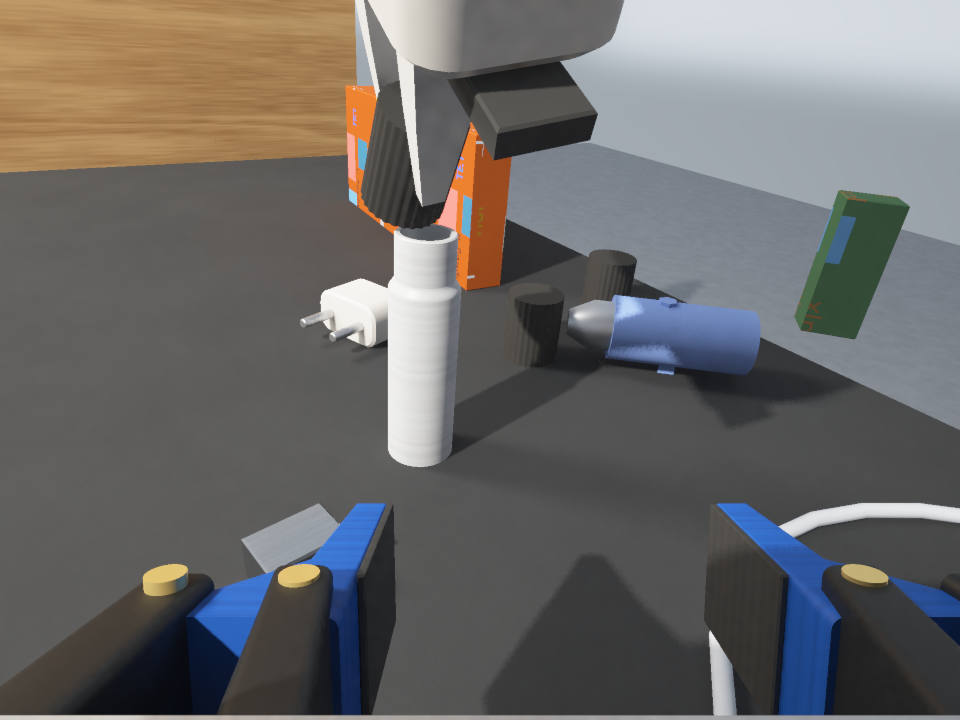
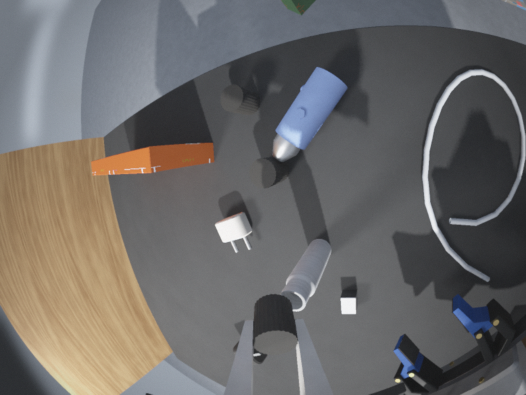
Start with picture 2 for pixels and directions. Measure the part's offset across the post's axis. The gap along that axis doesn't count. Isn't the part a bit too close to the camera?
No
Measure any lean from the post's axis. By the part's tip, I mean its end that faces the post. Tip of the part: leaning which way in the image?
Left
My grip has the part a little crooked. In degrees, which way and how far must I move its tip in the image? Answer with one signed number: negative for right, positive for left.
-25.7°
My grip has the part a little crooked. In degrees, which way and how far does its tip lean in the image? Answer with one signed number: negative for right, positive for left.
25.7°
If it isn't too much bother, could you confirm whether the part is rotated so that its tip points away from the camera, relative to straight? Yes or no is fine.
Yes
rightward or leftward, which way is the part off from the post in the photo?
leftward
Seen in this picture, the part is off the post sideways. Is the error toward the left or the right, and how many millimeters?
Toward the left, 8.2 mm
